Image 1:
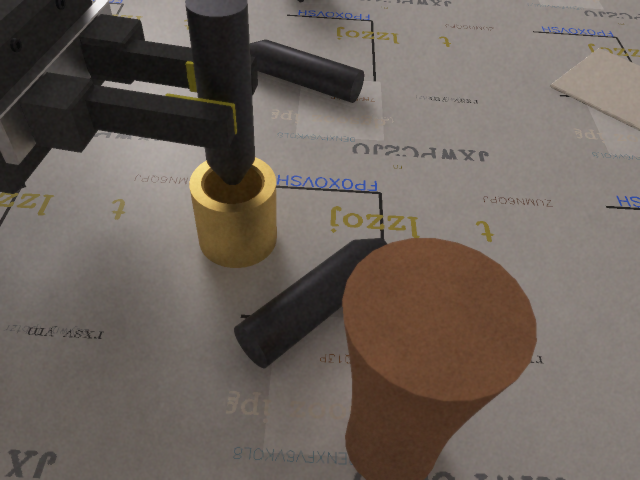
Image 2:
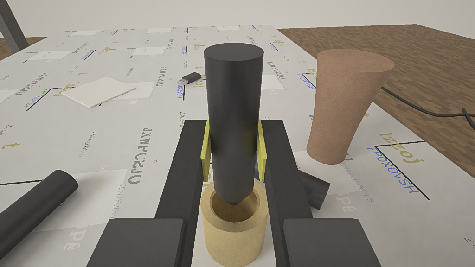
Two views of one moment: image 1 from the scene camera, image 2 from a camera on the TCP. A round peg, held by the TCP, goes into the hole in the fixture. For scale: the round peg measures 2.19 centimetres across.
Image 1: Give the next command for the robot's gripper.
It's lined up and straight, so slide it straight in.
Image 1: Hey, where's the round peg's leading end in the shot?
(232,178)
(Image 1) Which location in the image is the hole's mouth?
(233,181)
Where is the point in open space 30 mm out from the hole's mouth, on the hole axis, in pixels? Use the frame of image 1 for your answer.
(228,130)
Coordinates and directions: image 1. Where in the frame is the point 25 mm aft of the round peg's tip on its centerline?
(228,136)
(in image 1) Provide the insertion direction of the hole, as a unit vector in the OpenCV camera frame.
[-0.05, 0.66, 0.75]
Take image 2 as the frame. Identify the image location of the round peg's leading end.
(233,199)
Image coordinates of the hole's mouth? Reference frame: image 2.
(234,200)
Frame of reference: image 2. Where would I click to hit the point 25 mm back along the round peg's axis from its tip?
(233,168)
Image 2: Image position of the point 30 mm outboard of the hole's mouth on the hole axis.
(234,163)
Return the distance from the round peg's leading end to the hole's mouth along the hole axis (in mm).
1.1
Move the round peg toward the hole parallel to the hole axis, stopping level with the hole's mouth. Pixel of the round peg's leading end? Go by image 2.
(233,200)
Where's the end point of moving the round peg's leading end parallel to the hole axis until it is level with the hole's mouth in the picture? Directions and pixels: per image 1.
(232,180)
